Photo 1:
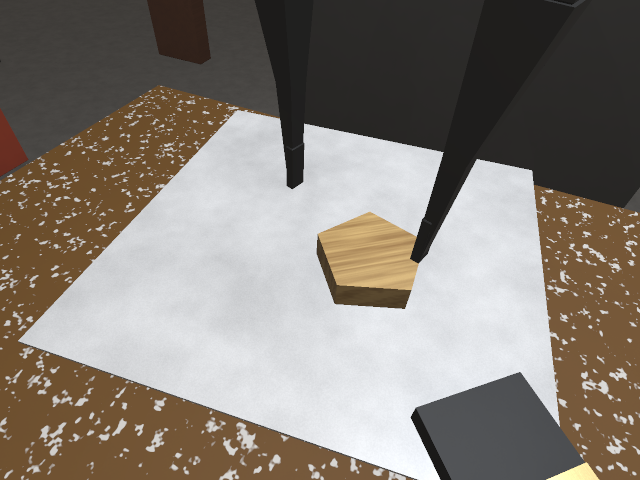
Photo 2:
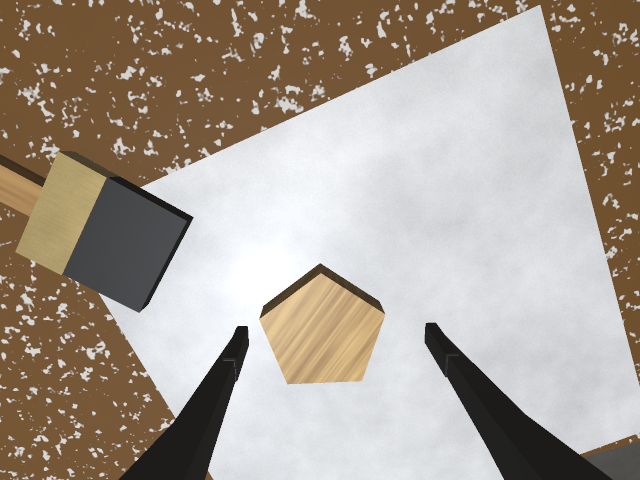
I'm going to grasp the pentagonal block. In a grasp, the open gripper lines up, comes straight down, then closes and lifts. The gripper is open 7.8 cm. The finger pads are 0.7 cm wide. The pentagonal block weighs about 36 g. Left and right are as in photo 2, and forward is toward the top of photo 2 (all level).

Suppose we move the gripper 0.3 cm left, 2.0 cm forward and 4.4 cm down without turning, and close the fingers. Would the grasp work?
No.

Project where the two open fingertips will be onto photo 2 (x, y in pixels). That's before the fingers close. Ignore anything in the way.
(255, 262) and (397, 260)
